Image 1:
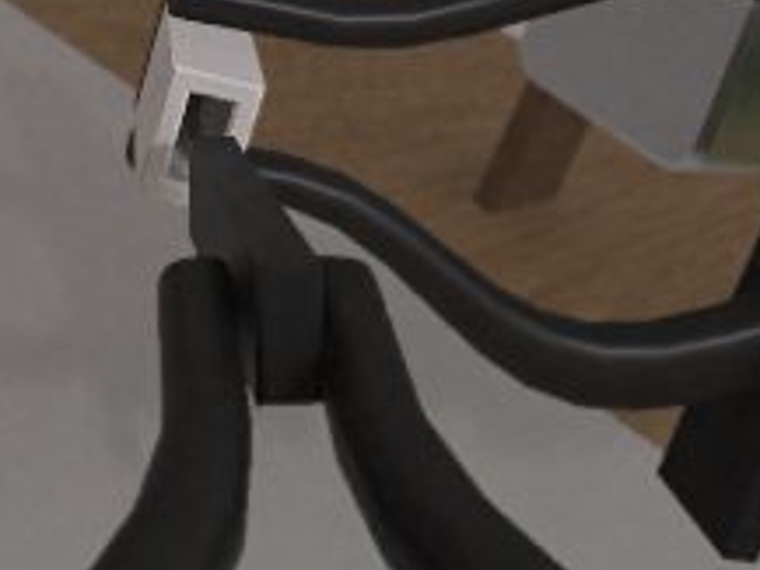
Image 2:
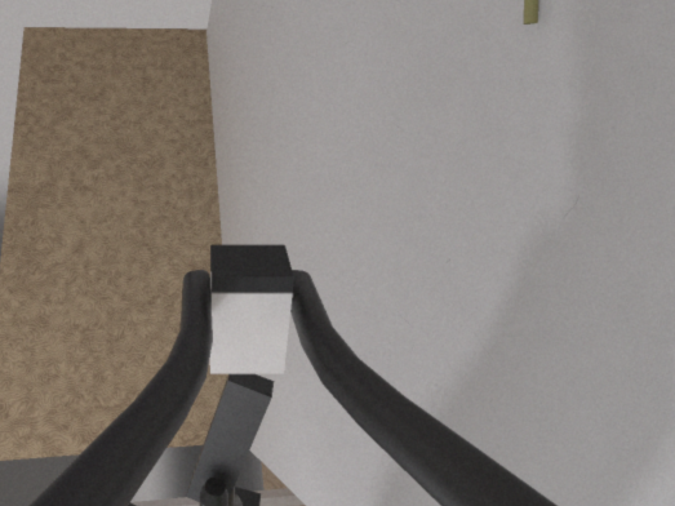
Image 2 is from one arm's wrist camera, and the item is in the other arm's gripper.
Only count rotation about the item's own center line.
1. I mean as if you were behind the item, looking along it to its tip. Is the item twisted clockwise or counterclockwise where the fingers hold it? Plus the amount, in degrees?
counterclockwise, 0.4 degrees
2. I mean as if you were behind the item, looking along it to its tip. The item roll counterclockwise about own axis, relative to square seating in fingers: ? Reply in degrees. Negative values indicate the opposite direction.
+0.4
